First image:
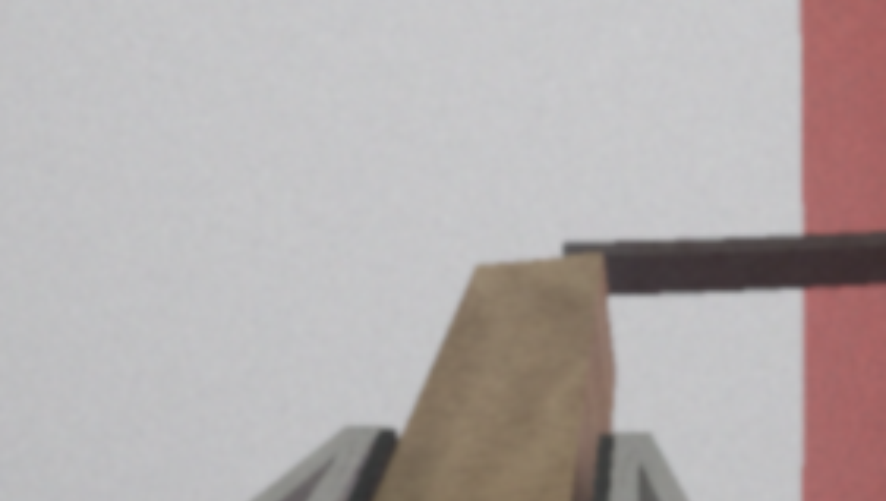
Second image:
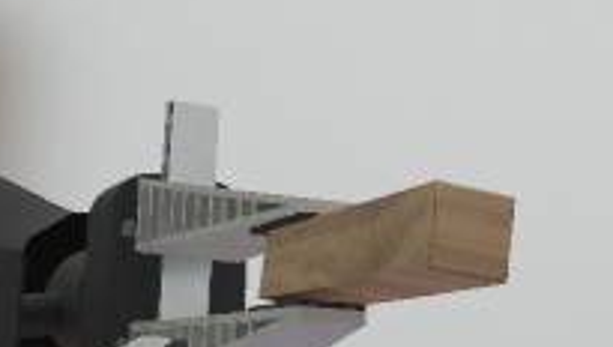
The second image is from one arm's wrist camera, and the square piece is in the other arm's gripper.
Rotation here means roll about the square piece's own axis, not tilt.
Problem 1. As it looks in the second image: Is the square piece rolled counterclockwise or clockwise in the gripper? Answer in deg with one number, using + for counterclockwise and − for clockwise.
-6
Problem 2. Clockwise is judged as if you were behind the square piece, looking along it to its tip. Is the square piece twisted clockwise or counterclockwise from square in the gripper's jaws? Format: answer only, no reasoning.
Counterclockwise
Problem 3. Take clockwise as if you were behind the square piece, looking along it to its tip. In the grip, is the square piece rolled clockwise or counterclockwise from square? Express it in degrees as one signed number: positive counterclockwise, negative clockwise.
+6
